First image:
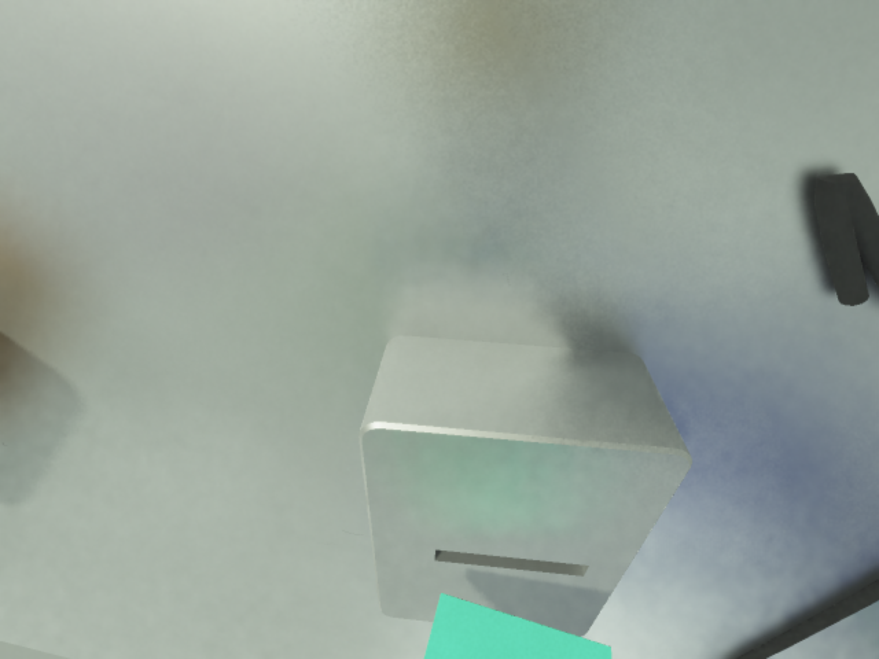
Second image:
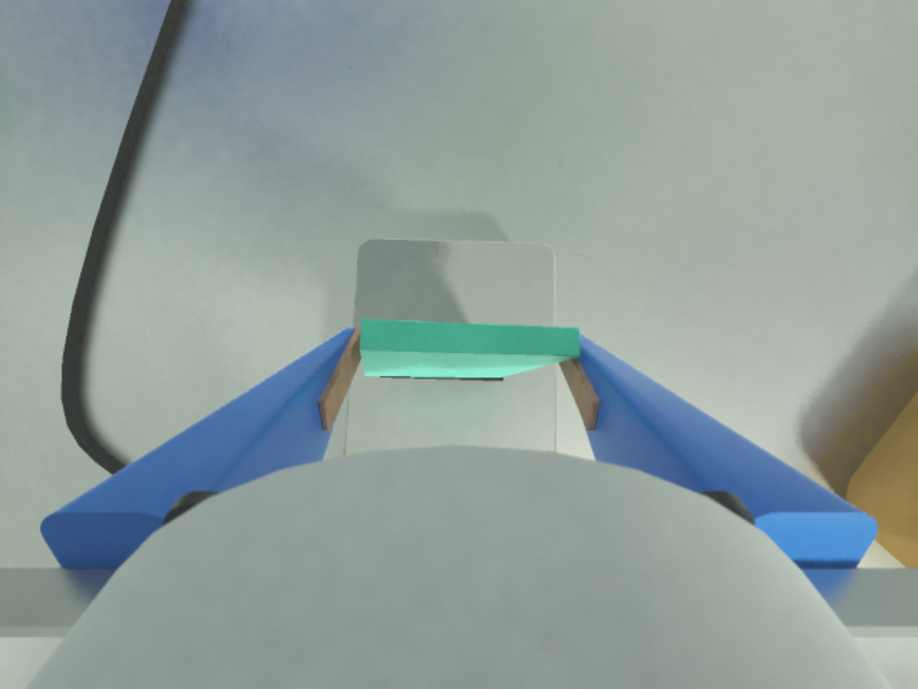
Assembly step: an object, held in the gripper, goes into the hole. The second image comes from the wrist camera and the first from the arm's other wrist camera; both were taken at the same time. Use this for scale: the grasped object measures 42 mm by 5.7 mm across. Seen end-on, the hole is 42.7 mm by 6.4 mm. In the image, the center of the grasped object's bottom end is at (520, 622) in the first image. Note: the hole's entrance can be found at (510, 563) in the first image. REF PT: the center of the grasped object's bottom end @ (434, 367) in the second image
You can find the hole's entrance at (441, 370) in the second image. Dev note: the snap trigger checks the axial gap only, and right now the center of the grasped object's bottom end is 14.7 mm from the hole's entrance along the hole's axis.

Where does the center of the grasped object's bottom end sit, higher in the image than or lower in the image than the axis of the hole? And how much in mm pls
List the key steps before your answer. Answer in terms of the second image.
Leading end at (434, 367), hole at (441, 370)
Gap along the axis ≈ 14.7 mm
Pushed straight in, it lands at (436, 372)
Its miss has a component of 2.0 px down in the image
Scale that way ≈ 2.87 px/mm
Offset = 2.0 / 2.87 = 0.7 mm
Answer: Lower, 0.7 mm
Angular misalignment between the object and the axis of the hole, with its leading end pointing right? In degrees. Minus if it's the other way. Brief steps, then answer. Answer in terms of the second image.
Leading end at (434, 367)
50 mm back along its center line: (468, 343)
If it were straight, that would be at (419, 341)
The difference has a component of 48.7 px right
At about 5.01 px/mm, that's 48.7 / 5.01 = 9.7 mm
Its tail end leans asin(9.7 / 50) = 11° that way, so its leading end points left
Answer: -11
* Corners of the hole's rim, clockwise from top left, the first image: (435, 549), (589, 565), (583, 576), (434, 560)
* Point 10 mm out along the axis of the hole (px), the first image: (512, 602)
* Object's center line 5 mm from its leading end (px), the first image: (518, 645)
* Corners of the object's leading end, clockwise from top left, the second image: (366, 357), (498, 360), (498, 377), (365, 375)
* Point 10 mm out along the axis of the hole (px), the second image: (440, 367)
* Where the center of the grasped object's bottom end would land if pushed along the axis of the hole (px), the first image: (516, 562)
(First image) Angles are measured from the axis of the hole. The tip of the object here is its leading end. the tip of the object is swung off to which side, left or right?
right
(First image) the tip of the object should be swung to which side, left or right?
left
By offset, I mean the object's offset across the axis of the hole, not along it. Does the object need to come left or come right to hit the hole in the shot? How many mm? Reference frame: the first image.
Left, 1.9 mm
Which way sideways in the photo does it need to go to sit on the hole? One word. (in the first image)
left
